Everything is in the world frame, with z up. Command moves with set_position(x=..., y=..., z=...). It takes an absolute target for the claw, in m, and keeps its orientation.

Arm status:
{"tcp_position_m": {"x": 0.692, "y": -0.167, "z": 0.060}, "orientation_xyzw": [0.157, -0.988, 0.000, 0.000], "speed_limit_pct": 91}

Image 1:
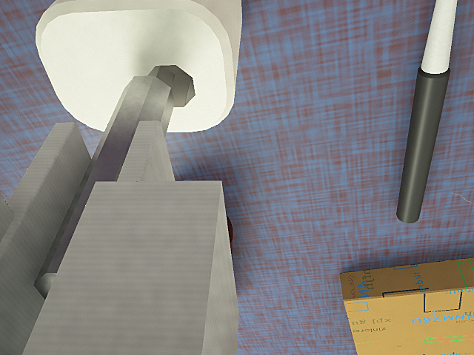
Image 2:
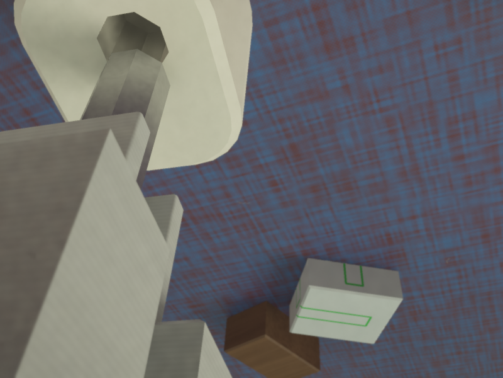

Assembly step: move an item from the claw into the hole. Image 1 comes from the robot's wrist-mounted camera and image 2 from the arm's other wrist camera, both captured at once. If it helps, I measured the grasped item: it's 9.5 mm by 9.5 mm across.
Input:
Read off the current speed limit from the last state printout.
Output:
91%
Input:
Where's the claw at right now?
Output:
{"x": 0.692, "y": -0.167, "z": 0.060}
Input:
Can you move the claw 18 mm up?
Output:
set_position(x=0.692, y=-0.167, z=0.078)
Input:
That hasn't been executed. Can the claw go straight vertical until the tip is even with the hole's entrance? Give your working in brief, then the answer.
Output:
Now at {"x": 0.692, "y": -0.167, "z": 0.060}
Move by {"x": 0.000, "y": 0.000, "z": -0.004}
x: 0.692 + 0.000 = 0.692
y: -0.167 + 0.000 = -0.167
z: 0.060 - 0.004 = 0.056
So: set_position(x=0.692, y=-0.167, z=0.056)
